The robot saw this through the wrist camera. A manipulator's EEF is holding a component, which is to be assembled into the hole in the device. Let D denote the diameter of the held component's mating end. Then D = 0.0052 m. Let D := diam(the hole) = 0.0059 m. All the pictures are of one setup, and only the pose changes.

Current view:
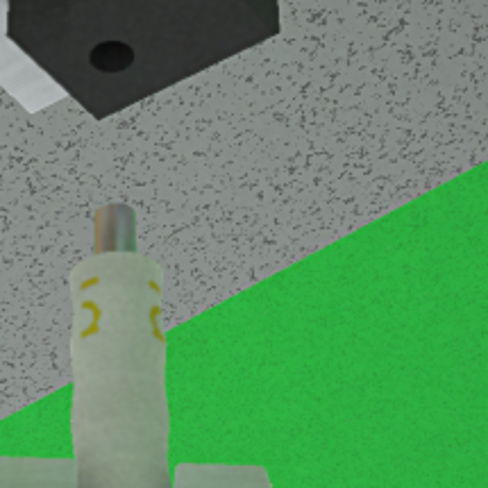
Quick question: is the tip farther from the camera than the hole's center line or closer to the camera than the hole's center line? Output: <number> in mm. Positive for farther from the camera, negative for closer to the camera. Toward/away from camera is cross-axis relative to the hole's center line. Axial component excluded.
1

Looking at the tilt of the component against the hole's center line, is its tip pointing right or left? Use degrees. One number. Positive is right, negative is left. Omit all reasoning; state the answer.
-2

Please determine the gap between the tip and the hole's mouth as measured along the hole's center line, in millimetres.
24

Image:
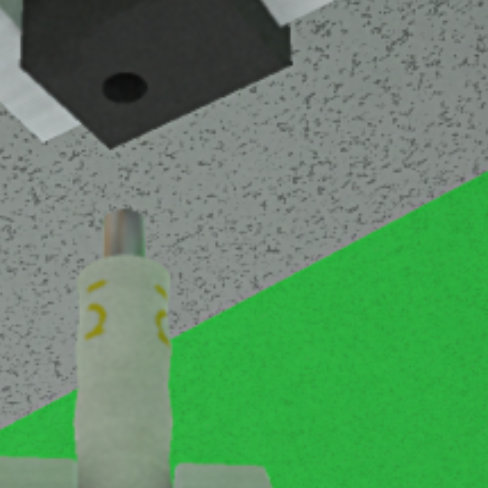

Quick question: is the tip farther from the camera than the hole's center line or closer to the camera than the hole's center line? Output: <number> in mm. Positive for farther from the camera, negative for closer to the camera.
0

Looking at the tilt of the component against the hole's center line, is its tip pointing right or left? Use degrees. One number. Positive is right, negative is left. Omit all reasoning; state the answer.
0

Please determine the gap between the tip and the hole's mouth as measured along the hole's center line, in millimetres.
21

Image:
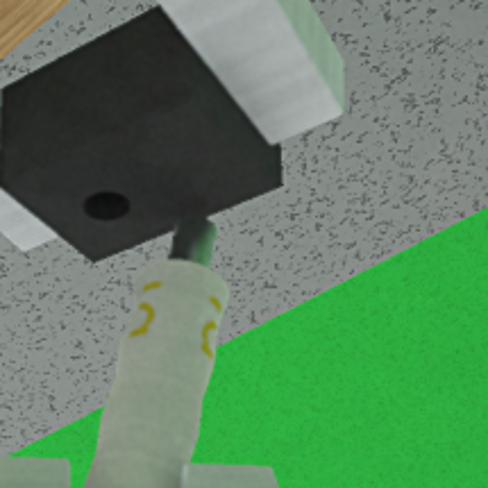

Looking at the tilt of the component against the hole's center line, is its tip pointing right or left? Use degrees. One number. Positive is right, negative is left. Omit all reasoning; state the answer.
12

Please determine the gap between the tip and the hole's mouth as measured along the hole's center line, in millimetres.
3

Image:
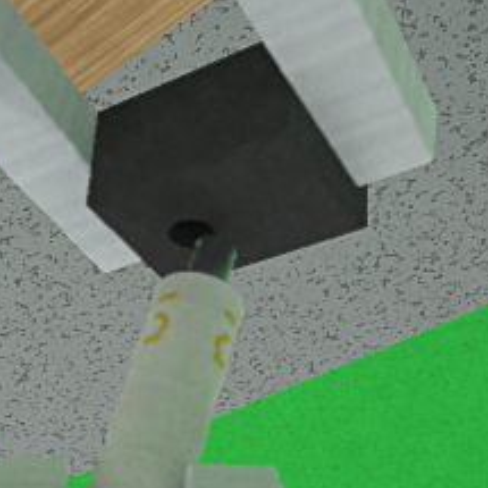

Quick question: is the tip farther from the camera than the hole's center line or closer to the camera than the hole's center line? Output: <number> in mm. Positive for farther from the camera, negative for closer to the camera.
-1

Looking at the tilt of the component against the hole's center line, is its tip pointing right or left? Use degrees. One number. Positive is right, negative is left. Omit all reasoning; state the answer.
10

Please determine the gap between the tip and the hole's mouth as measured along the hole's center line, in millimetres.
3

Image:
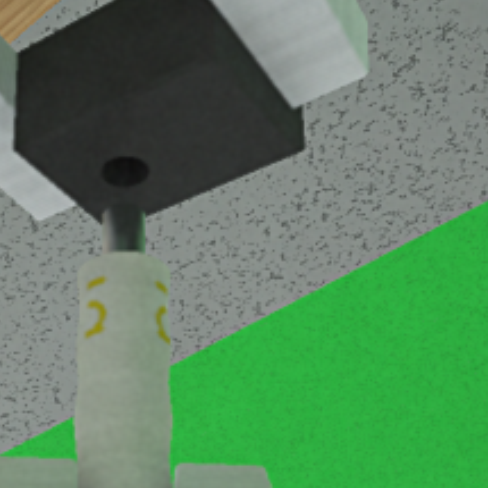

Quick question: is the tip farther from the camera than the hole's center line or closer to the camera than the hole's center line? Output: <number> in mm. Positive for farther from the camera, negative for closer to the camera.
3

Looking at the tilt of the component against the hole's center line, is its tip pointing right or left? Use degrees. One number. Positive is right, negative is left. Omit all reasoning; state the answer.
0

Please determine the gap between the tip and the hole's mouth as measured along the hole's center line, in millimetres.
4
